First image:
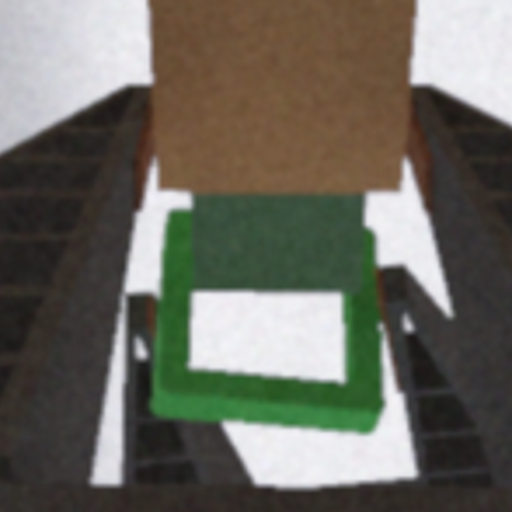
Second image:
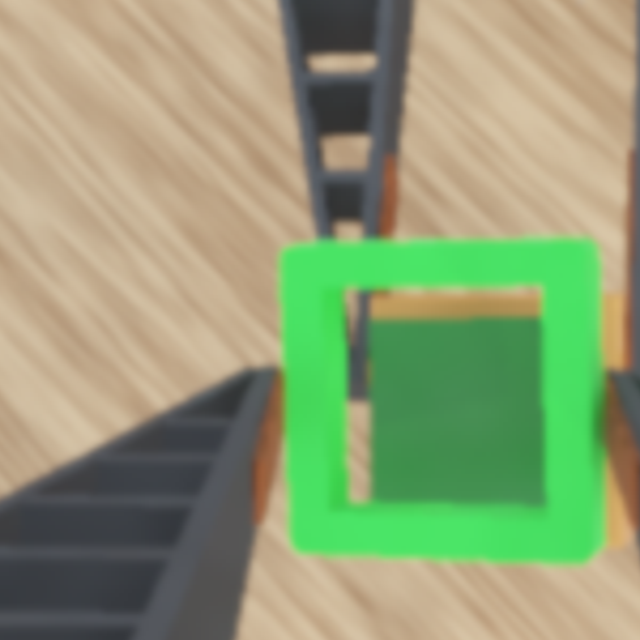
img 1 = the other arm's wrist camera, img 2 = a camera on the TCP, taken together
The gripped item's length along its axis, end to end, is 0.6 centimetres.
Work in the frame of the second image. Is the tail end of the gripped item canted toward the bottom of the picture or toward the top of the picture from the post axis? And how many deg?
8 degrees down
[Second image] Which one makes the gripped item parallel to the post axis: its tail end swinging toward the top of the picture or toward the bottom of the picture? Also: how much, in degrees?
8 degrees up
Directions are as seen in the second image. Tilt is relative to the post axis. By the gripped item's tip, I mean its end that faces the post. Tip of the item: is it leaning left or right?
Right.
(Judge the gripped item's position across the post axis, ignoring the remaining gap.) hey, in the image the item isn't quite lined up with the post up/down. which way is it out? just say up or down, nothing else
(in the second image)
up
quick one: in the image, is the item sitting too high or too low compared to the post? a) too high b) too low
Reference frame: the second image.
a
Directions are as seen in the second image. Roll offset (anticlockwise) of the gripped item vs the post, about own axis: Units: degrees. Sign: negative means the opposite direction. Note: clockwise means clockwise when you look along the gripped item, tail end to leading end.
0
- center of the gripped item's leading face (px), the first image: (272, 304)
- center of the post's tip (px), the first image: (276, 232)
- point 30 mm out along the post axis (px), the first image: (274, 386)
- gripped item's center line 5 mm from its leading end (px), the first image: (266, 326)
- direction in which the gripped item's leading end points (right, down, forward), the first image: [0.13, -0.66, -0.74]
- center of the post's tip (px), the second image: (471, 419)
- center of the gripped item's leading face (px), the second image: (451, 394)
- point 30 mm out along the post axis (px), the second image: (423, 420)
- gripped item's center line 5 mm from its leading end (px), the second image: (434, 401)
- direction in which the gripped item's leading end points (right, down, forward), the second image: [0.34, -0.08, 0.94]
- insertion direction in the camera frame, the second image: [0.20, 0.05, 0.98]
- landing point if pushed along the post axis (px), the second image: (466, 395)
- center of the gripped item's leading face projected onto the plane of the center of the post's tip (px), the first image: (273, 246)
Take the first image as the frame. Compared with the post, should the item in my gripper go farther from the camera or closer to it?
It should go farther from the camera.
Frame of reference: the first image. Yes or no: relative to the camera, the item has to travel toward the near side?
No
